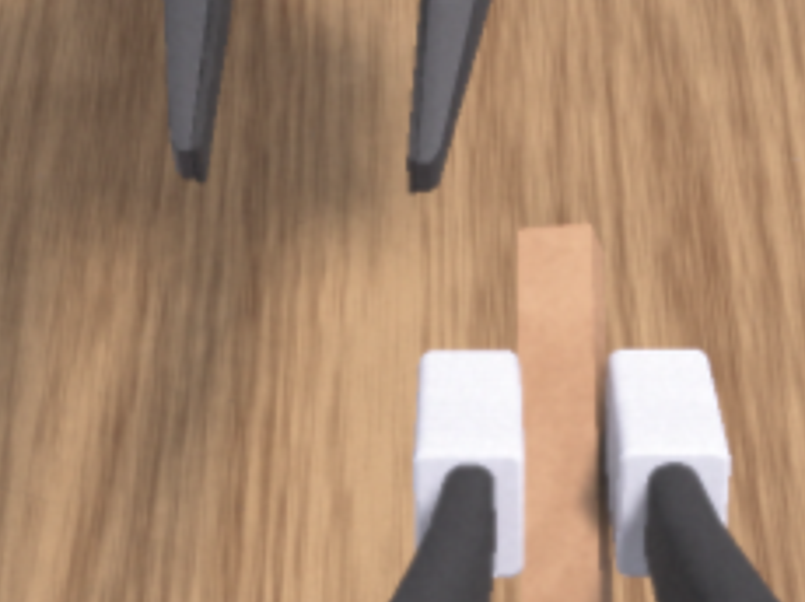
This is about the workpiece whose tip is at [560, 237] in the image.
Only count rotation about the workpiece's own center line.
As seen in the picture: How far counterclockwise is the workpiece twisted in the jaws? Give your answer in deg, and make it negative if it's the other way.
13
